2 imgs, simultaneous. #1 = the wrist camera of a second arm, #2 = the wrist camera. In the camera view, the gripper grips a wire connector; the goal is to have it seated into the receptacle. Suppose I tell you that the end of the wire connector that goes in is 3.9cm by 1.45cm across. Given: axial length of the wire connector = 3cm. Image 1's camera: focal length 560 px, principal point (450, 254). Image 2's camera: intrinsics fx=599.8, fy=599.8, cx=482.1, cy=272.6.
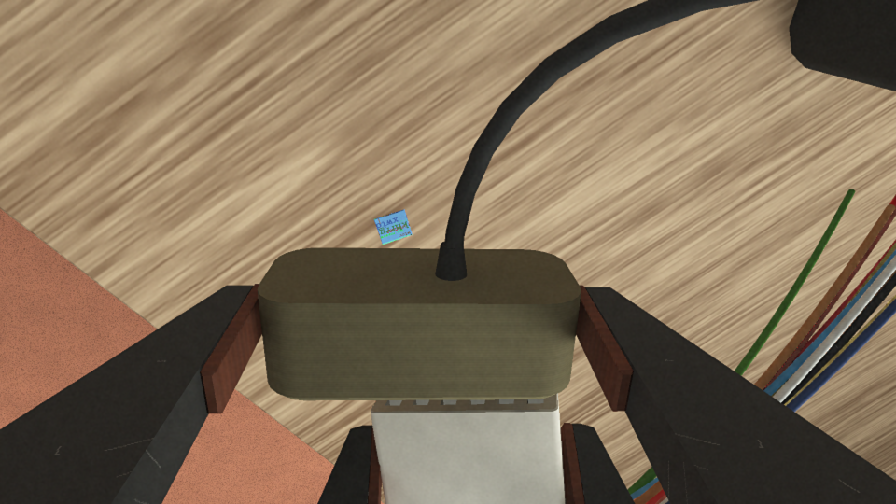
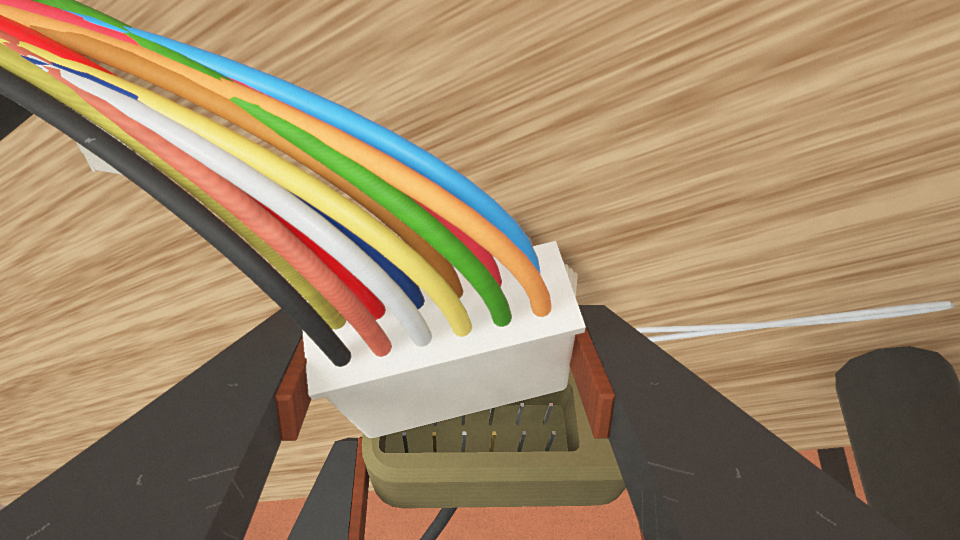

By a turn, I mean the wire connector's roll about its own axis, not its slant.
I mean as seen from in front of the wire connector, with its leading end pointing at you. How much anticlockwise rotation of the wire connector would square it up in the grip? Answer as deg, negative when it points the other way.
+12.0
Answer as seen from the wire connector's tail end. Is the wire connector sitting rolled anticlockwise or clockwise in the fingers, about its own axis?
anticlockwise
